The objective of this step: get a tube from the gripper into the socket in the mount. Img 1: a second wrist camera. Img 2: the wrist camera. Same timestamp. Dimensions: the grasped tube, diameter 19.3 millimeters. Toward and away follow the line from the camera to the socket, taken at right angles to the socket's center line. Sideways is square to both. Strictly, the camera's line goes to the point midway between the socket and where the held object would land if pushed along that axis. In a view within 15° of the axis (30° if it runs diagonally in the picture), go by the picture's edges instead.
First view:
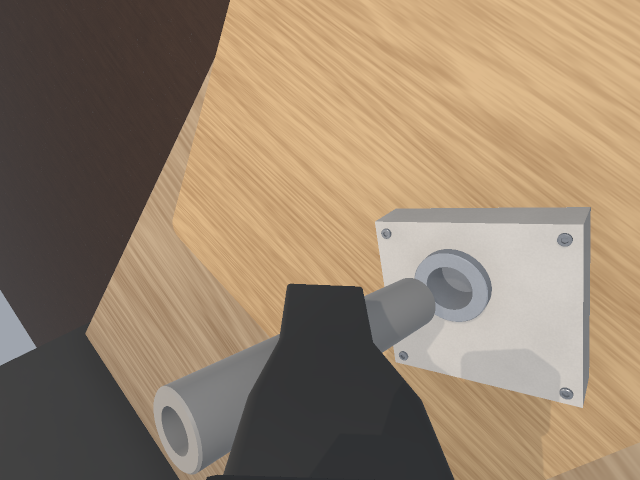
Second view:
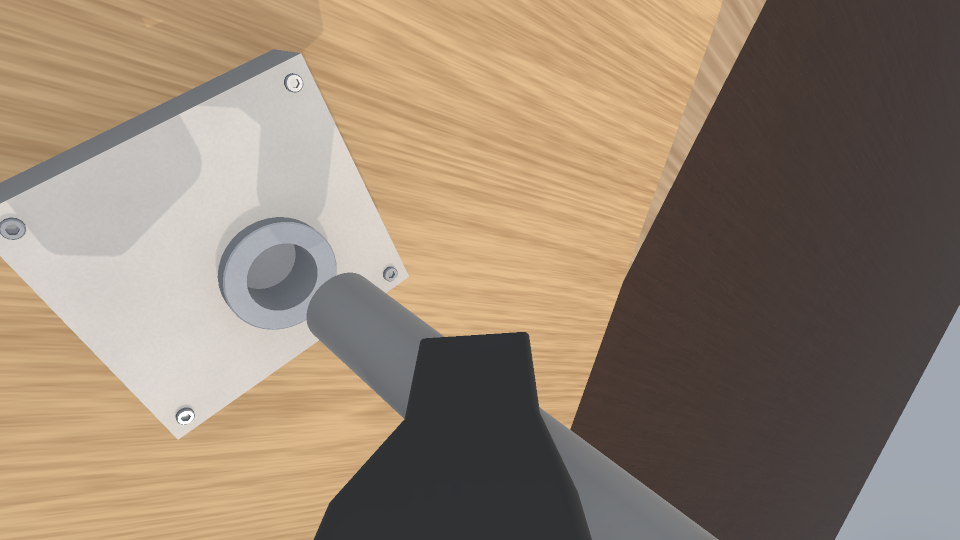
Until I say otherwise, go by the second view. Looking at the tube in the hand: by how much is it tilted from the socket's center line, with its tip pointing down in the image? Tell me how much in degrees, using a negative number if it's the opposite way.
-8
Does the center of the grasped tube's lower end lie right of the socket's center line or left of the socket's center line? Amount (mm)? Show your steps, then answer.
Tip at [340, 306], socket at [283, 277]
Gap along the axis ≈ 22.6 mm
Pushed straight in, it lands at [307, 277]
Its miss has a component of 24.2 px right
Scale that way ≈ 3.58 px/mm
Offset = 24.2 / 3.58 = 6.8 mm
Answer: 6.8 mm right
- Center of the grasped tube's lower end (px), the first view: [412, 302]
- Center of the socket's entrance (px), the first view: [448, 288]
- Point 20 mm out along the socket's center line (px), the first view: [430, 310]
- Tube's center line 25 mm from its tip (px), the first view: [375, 322]
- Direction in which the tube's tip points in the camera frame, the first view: [0.67, -0.17, 0.73]
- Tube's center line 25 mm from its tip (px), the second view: [399, 355]
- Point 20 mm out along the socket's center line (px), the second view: [310, 303]
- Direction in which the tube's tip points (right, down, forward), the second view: [-0.68, -0.41, 0.61]
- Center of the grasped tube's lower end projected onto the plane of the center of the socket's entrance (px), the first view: [435, 278]
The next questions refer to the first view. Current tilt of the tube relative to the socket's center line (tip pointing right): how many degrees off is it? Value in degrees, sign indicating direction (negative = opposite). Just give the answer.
+10
